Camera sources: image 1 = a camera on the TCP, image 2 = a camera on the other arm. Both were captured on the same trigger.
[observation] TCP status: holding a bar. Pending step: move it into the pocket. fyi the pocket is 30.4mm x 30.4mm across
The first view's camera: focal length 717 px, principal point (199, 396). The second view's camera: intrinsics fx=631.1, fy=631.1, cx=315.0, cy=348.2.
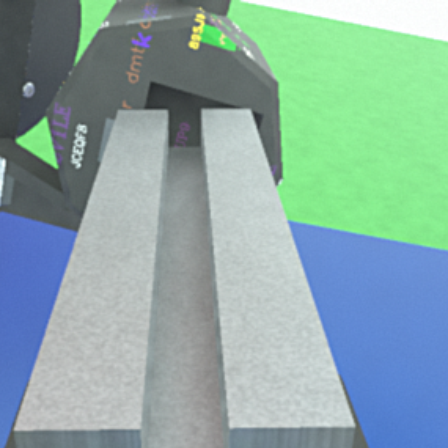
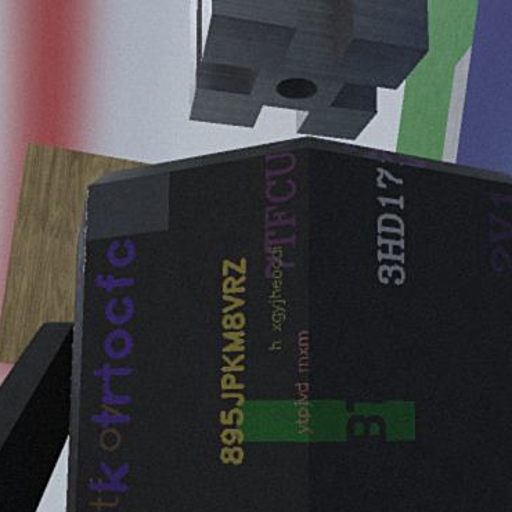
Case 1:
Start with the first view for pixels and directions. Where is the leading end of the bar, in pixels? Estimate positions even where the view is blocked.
(185, 175)
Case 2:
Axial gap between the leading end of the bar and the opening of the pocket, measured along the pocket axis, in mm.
23.9 mm
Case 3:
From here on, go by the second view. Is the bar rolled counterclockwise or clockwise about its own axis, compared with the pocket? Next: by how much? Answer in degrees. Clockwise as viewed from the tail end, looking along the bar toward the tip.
counterclockwise, 16°
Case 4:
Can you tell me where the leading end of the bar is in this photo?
(296, 89)
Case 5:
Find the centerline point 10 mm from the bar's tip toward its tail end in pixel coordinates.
(296, 28)
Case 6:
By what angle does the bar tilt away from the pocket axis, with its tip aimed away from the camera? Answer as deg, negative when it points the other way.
0
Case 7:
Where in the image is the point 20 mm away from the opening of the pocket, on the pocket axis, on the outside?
(307, 120)
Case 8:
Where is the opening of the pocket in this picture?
(307, 244)
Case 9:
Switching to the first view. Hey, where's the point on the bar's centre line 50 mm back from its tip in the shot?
(185, 259)
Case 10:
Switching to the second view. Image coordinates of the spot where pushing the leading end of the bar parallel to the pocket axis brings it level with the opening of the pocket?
(296, 239)
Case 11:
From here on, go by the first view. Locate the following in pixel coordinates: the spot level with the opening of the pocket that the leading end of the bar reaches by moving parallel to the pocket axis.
(184, 147)
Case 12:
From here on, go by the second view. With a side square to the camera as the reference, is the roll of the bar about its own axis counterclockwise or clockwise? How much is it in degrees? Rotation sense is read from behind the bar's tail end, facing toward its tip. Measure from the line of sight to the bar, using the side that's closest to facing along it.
counterclockwise, 15°
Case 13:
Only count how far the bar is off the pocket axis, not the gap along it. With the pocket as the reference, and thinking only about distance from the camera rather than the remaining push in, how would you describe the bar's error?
Closer to the camera than the target
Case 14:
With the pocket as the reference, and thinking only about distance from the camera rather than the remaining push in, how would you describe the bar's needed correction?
Further from the camera
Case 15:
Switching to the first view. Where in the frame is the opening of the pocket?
(192, 155)
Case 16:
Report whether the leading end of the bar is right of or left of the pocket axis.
left
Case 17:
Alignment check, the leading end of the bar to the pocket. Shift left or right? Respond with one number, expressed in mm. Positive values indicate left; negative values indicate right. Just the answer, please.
-2.0
